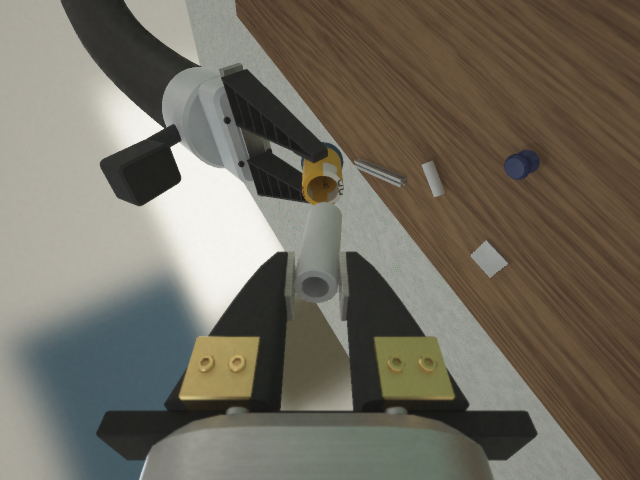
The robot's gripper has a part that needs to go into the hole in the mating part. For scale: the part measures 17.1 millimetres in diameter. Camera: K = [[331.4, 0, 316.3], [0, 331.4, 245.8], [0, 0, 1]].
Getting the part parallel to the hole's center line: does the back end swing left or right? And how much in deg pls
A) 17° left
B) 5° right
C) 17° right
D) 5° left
B
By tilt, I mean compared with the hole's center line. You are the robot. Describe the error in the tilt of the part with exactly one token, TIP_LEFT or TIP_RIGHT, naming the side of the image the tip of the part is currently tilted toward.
TIP_RIGHT
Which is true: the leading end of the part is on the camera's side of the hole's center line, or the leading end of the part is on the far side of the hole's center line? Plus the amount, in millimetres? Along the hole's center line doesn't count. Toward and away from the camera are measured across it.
Far side, 2.9 mm
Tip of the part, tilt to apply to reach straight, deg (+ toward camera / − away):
7°
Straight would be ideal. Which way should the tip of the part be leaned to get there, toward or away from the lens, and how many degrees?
Toward the lens, 7°
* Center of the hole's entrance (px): (322, 189)
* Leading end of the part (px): (325, 217)
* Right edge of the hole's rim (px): (338, 189)
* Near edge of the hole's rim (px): (322, 175)
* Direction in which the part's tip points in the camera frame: [0.09, -0.57, 0.81]
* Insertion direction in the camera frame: [0.00, -0.67, 0.74]
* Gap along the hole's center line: 20.8 mm
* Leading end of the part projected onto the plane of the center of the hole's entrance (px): (324, 194)
